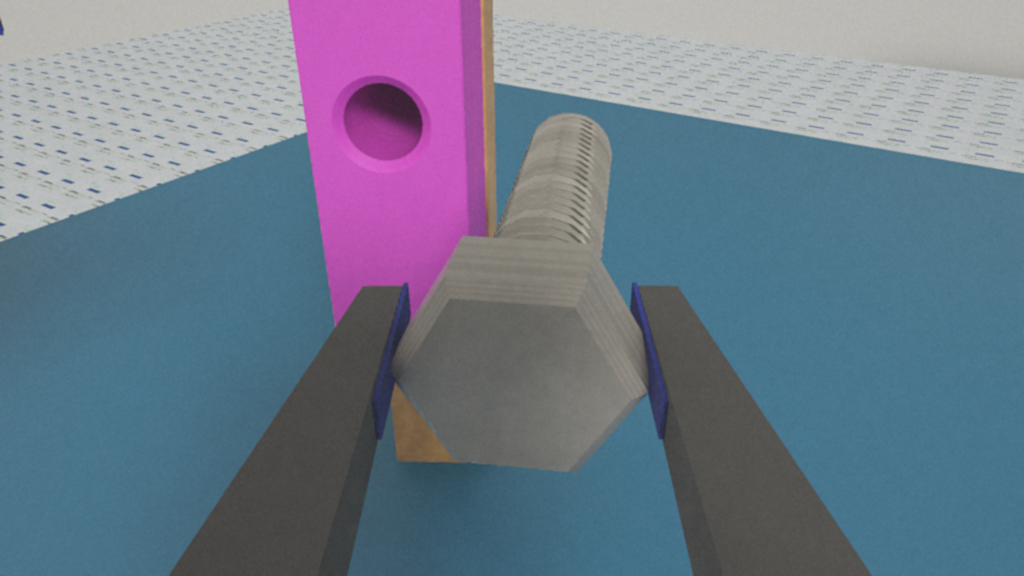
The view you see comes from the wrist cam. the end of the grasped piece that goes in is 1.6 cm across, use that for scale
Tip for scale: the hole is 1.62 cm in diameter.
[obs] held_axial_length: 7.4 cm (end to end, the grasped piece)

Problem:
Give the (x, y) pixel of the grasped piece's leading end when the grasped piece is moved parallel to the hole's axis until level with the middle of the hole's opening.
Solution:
(568, 133)
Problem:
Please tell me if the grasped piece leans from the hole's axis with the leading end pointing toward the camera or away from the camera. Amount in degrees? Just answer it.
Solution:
2° toward
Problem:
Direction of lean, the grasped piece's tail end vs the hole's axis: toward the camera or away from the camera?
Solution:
away
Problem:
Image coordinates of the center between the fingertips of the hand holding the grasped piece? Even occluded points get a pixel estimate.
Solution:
(520, 298)
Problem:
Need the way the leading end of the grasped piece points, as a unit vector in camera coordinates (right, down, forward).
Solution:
[0.14, -0.51, 0.85]
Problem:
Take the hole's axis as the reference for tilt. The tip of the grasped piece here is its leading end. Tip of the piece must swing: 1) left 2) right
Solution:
1
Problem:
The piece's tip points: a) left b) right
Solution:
b
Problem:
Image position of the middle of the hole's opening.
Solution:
(381, 125)
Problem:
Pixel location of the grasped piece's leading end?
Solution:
(570, 152)
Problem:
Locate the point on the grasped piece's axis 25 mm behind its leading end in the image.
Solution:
(557, 205)
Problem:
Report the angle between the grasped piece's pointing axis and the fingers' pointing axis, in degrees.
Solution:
8
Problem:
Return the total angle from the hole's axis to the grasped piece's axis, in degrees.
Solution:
6
